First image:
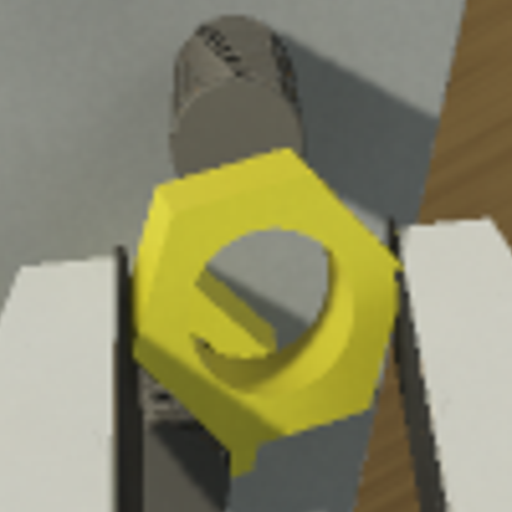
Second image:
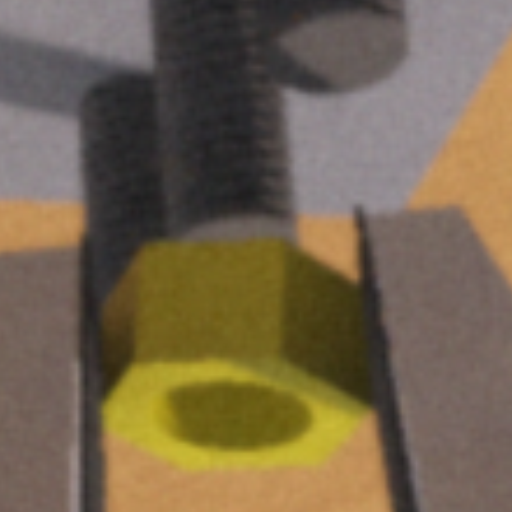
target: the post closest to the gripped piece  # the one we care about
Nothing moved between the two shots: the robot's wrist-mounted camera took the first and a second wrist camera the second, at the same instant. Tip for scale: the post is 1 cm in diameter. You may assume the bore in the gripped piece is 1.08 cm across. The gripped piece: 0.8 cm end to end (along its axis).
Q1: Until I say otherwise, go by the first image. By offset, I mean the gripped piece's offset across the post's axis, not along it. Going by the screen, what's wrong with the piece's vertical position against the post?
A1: It's low

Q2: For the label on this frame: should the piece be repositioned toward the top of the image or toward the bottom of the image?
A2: Top

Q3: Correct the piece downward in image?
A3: No

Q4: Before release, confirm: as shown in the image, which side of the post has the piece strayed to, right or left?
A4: Right

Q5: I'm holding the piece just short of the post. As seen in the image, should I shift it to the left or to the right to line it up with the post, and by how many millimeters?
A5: To the left, 0.8 mm

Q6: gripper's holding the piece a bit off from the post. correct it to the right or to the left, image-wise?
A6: to the left

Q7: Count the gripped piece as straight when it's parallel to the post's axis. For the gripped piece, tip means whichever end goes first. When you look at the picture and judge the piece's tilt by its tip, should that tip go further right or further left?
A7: The tip should go further right.

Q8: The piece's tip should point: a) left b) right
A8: b
